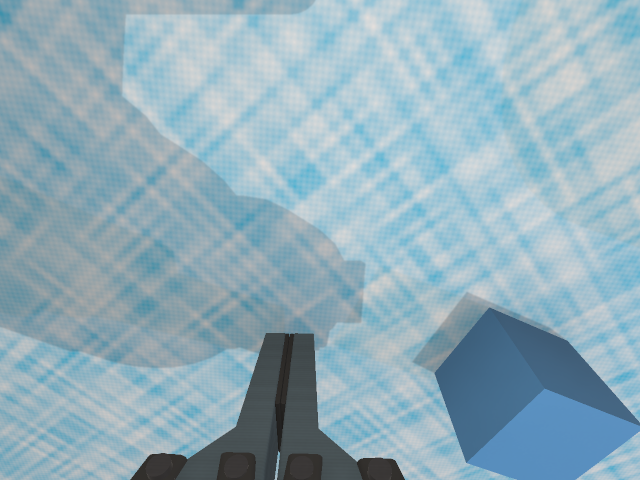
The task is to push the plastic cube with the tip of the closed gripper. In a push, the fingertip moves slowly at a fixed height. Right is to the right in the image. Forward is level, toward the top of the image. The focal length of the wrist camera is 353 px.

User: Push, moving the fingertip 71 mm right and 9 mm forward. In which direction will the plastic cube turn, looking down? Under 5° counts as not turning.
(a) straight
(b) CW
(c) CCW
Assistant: b

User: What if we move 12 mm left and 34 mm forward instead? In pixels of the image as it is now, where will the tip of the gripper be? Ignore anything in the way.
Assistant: (241, 261)

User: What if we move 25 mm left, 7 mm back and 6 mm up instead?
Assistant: (208, 385)

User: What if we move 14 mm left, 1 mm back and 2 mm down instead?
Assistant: (249, 352)

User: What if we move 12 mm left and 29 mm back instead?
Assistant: (260, 418)

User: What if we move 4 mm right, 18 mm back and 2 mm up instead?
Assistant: (305, 401)
